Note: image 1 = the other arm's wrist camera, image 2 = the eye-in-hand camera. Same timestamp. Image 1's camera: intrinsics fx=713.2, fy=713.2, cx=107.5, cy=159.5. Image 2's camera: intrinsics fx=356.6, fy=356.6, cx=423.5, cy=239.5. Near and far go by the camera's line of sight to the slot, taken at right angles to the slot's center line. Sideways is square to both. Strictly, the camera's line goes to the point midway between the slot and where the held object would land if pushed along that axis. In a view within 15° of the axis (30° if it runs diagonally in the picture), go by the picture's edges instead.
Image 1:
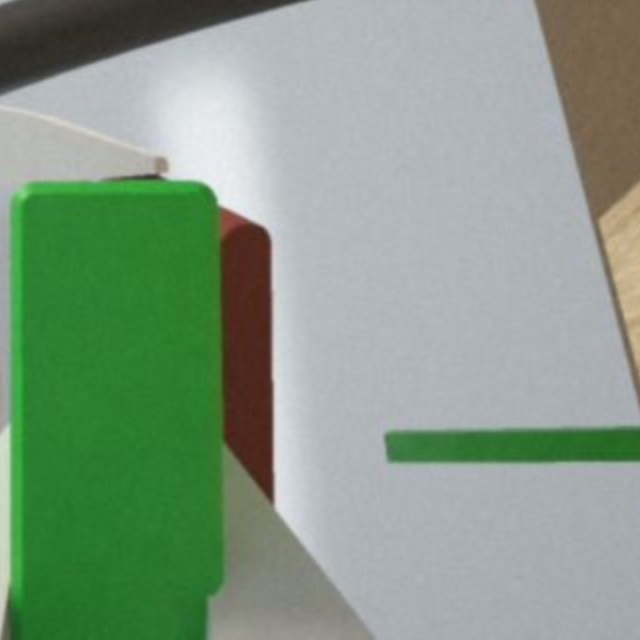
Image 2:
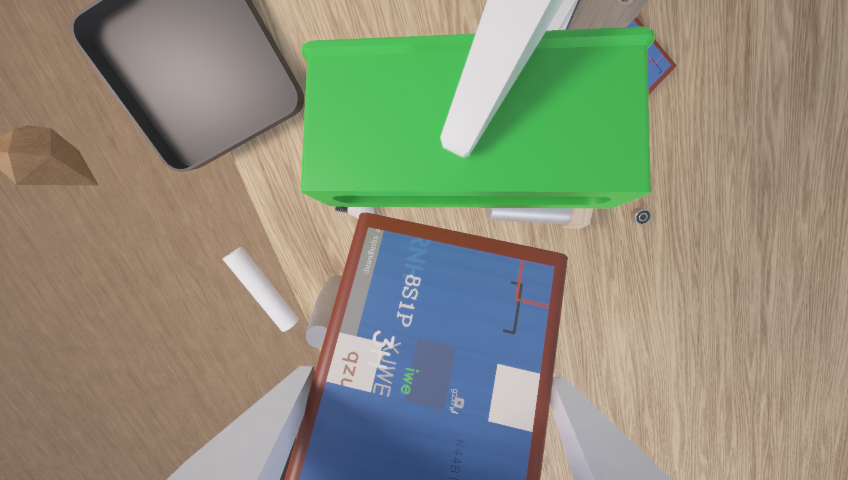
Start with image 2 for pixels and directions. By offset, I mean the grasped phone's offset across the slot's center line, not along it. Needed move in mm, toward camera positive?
27 mm
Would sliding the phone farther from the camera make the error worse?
Yes
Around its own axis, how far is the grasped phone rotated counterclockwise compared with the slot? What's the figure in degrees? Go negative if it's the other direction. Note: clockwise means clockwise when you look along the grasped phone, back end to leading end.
-4
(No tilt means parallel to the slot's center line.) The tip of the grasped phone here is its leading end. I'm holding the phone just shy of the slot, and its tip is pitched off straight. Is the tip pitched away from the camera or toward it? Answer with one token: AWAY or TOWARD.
AWAY
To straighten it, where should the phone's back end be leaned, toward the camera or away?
It should be leaned away from the camera.
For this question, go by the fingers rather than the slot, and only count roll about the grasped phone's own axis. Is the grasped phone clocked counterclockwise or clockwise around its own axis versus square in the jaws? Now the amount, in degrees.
0 degrees
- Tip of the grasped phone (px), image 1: (249, 414)
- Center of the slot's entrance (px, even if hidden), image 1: (104, 437)
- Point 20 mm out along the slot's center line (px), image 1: (100, 402)
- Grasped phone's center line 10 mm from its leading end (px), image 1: (227, 390)
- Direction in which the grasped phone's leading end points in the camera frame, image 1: [0.23, 0.13, -0.96]
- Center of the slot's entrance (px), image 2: (466, 200)
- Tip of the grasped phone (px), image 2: (461, 236)
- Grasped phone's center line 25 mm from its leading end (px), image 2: (446, 309)
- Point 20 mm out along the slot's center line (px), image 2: (464, 275)
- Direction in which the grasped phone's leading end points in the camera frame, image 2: [0.22, -0.94, 0.25]
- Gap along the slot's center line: 7 mm
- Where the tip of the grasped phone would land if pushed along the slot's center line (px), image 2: (461, 215)
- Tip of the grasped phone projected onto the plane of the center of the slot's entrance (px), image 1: (259, 427)
